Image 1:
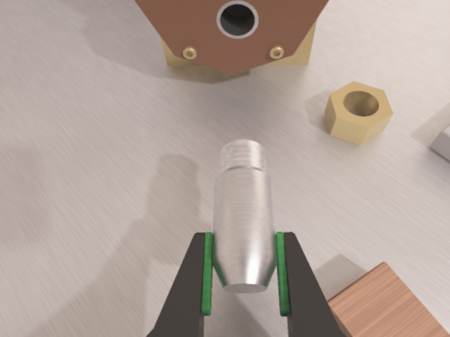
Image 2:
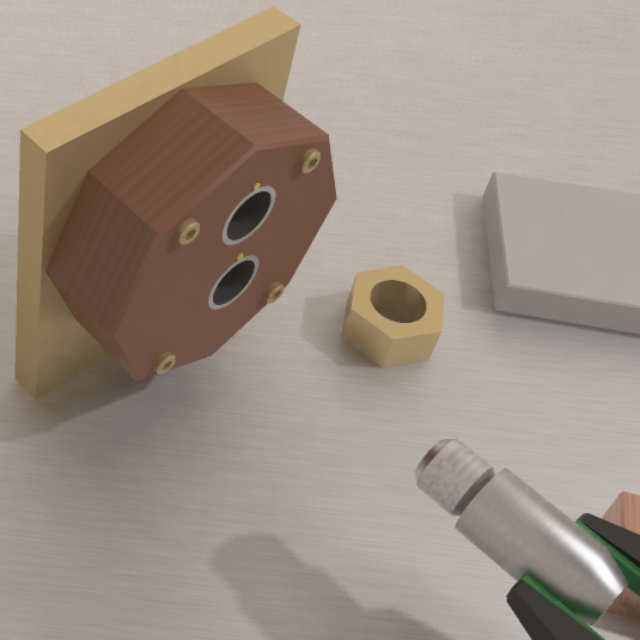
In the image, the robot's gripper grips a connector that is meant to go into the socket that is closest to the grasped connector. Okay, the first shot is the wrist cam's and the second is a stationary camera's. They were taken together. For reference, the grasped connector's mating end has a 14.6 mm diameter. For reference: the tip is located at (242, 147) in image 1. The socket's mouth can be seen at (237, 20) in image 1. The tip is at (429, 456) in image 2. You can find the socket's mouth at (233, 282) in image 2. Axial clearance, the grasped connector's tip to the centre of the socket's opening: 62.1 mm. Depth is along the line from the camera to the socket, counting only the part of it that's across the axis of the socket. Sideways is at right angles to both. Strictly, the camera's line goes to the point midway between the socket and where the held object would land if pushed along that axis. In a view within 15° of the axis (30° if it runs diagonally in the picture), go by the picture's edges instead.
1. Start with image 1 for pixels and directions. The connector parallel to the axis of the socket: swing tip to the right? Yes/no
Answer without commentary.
yes

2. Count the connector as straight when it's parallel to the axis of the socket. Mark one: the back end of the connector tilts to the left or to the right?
right

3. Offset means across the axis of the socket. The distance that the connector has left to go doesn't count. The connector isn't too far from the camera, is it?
Yes, it is.

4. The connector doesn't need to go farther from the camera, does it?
No, it doesn't.

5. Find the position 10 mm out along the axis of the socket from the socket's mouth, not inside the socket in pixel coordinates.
(236, 35)

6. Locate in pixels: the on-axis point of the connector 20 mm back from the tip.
(243, 200)

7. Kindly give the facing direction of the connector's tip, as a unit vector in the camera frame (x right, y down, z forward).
[0.02, -0.84, 0.54]

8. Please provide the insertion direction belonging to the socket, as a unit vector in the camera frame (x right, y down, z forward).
[0.06, -0.85, 0.53]

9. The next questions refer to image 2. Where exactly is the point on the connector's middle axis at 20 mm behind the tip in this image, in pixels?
(504, 517)

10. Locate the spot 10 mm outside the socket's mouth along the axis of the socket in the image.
(261, 307)

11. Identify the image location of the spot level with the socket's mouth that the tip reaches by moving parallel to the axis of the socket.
(241, 290)

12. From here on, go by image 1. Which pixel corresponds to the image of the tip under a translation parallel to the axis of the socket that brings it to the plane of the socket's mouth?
(246, 32)

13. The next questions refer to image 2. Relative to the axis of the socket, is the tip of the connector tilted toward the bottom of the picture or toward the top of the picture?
down
